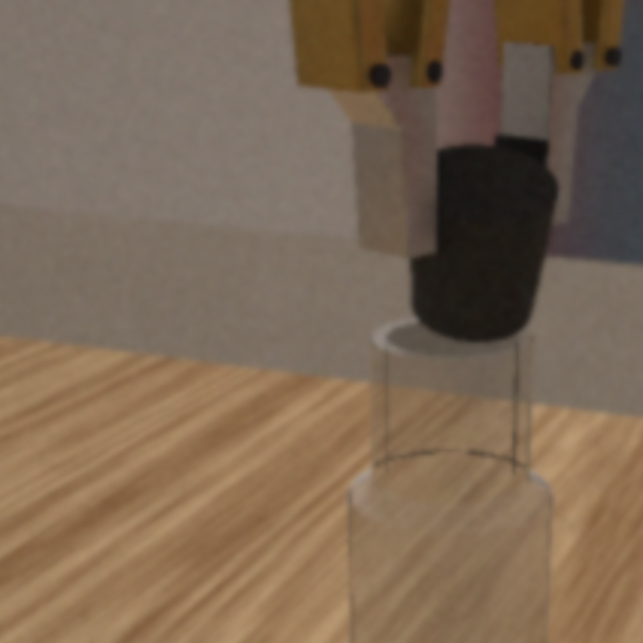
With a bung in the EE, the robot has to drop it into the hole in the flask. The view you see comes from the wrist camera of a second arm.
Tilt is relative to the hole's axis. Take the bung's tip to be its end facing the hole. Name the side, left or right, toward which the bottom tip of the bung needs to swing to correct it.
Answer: right
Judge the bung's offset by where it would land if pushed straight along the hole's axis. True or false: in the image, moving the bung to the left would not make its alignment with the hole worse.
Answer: True
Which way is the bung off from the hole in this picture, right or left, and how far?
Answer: Right, 4.3 mm
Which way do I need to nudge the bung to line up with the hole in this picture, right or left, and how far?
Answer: Left, 4.3 mm
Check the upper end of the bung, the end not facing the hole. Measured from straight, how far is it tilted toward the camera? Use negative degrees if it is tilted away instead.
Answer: 21°
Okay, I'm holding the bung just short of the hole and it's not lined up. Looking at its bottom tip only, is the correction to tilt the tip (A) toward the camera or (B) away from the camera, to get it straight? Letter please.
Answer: A
